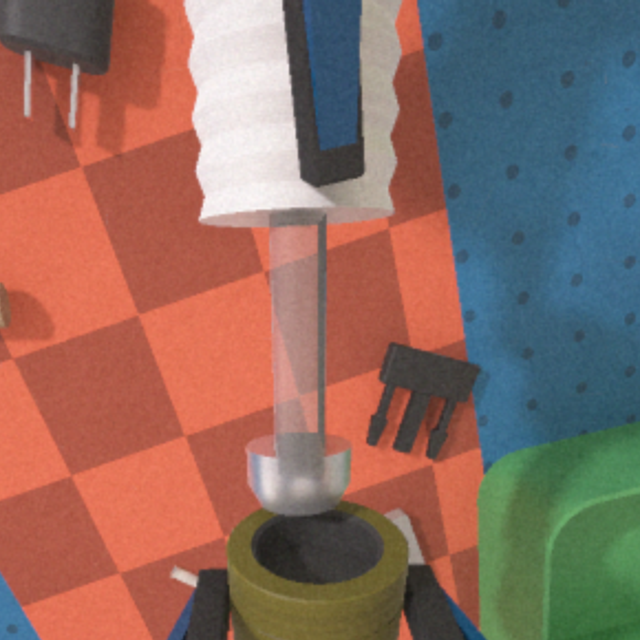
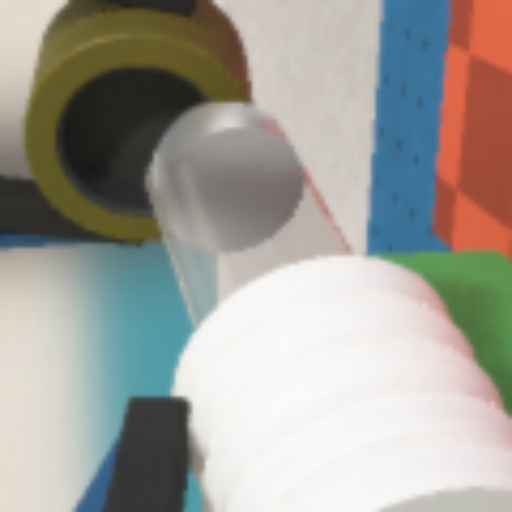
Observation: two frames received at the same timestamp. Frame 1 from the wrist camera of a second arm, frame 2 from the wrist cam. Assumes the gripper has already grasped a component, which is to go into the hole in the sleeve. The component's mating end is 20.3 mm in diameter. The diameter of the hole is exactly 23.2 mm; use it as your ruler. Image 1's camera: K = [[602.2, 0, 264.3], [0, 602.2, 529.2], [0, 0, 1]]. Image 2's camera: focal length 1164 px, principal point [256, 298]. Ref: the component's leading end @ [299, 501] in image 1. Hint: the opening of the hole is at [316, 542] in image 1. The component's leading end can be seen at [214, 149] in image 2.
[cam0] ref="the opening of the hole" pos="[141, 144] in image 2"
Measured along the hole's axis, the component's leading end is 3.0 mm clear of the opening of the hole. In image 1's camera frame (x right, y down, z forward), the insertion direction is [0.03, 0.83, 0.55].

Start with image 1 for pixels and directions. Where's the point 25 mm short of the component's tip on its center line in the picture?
[297, 374]

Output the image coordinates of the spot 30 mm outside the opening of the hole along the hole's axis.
[320, 390]

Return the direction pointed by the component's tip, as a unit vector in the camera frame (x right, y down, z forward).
[0.03, 0.92, 0.38]

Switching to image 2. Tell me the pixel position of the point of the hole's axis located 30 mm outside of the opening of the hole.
[137, 257]

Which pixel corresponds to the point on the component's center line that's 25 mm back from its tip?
[257, 246]

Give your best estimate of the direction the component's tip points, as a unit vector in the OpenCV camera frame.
[-0.25, -0.60, 0.76]

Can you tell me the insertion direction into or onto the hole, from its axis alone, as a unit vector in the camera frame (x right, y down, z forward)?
[-0.06, -0.58, 0.81]

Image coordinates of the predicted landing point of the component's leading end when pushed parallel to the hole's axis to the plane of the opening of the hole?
[213, 140]

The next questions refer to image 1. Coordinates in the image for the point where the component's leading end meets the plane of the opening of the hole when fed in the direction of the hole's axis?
[299, 514]

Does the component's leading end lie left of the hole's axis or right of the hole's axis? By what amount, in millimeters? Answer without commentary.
left, 3.5 mm

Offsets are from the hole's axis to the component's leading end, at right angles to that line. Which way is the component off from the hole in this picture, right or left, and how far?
Left, 3.5 mm

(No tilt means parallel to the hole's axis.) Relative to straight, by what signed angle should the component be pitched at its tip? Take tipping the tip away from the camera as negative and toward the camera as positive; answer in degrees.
-11°

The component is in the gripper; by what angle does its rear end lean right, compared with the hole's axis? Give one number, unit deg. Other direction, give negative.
-1

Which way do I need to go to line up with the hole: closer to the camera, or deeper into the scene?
Closer to the camera.

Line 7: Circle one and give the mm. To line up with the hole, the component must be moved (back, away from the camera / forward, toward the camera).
Forward, toward the camera, 10.1 mm
